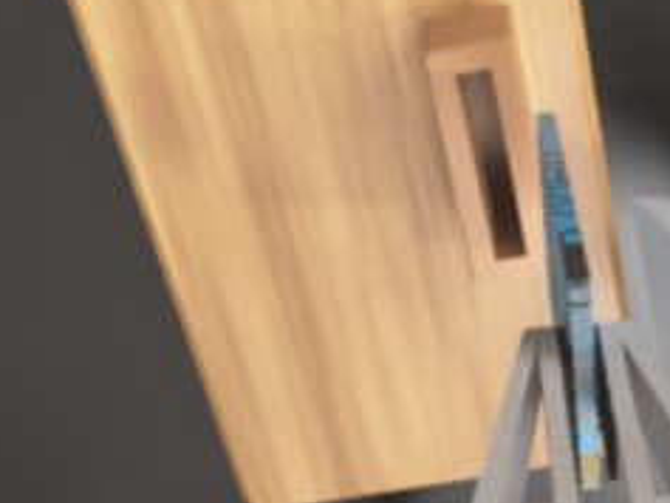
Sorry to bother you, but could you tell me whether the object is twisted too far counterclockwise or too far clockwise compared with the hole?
Clockwise
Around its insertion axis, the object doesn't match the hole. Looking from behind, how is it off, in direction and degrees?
Clockwise by 6°
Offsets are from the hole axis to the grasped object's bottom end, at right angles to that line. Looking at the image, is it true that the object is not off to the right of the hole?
No
